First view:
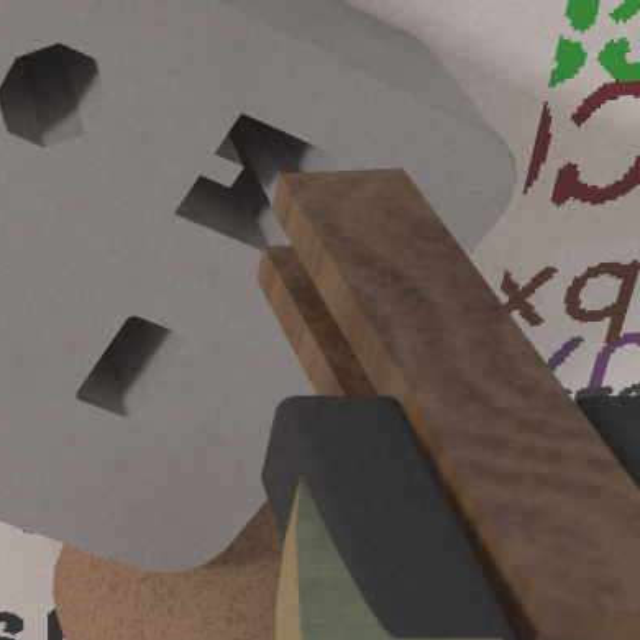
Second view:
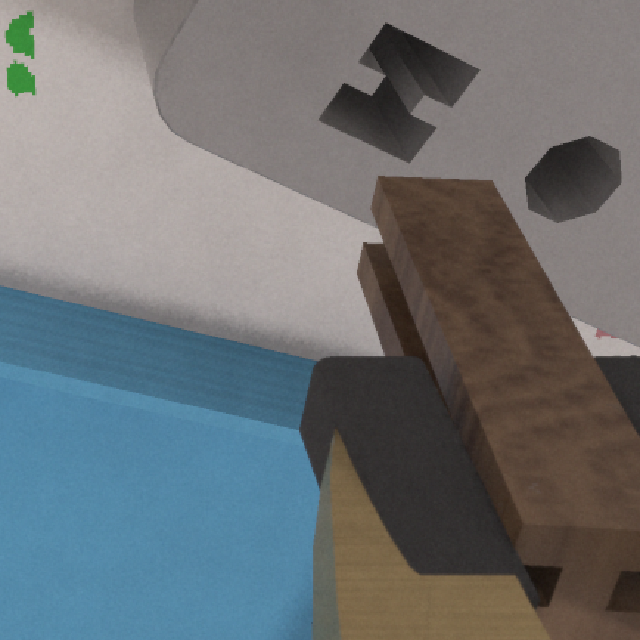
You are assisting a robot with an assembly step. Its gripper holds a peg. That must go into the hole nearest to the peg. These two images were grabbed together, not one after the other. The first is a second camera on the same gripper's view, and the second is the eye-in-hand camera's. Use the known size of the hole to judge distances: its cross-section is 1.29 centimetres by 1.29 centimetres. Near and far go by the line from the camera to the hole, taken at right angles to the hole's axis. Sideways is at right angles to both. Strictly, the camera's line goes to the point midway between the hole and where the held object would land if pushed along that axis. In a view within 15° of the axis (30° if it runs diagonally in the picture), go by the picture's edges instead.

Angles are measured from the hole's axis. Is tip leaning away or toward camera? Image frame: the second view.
away

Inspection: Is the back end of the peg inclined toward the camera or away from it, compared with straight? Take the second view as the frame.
The back end is inclined 4° toward the camera.

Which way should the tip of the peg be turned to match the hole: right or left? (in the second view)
Left

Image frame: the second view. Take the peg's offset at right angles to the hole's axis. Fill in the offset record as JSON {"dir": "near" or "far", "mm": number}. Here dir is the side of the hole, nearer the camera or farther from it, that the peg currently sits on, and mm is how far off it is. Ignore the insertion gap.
{"dir": "far", "mm": 5}

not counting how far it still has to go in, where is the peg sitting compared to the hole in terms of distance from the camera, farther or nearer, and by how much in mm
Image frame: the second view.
farther, 5 mm

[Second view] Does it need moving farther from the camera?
No.

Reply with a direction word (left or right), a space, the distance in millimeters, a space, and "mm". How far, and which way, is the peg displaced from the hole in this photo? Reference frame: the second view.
left 4 mm

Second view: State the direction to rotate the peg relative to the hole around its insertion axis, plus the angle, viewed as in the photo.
clockwise, 25°

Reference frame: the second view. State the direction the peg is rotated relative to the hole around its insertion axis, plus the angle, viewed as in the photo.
counterclockwise, 25°

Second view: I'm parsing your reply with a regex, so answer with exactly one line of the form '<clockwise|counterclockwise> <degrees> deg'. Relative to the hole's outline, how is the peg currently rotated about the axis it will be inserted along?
counterclockwise 25 deg
